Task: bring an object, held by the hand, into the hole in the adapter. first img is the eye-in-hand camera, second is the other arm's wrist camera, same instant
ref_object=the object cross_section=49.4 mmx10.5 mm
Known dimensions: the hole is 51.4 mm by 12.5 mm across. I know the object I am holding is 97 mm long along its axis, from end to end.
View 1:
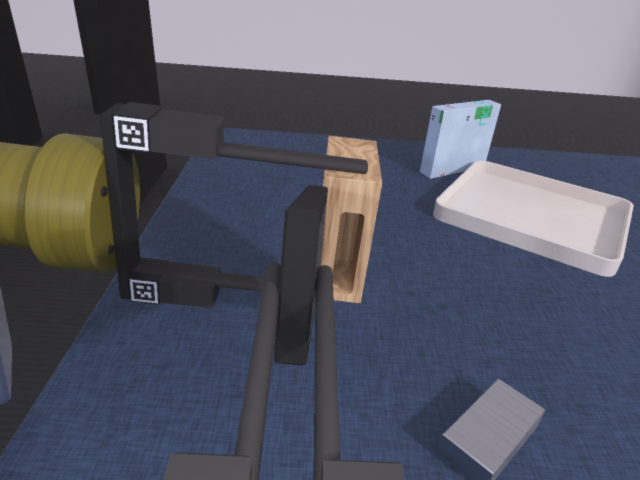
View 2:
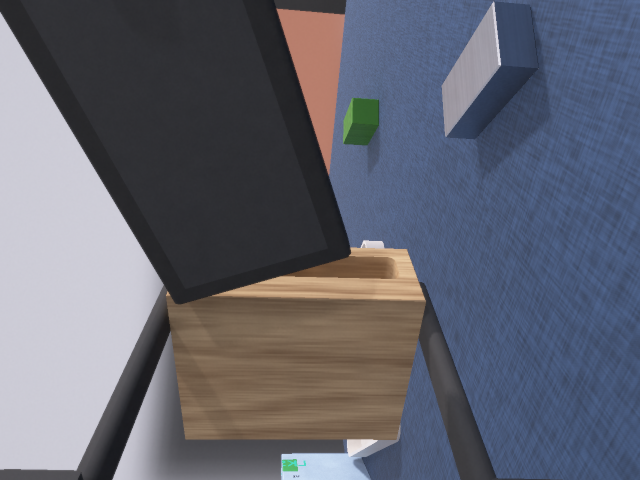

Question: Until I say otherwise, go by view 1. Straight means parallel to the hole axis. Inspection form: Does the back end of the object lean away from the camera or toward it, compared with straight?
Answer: The back end leans 20° toward the camera.

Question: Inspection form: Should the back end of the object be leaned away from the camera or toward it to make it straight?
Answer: The back end should be leaned 20° away from the camera.

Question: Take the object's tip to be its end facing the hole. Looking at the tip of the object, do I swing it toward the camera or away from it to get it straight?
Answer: Toward

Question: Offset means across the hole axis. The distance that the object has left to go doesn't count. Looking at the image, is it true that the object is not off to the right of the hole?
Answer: Yes

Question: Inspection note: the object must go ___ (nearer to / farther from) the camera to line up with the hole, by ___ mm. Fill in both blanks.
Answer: Farther from, 17.2 mm

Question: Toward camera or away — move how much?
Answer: 17.2 mm away from the camera.
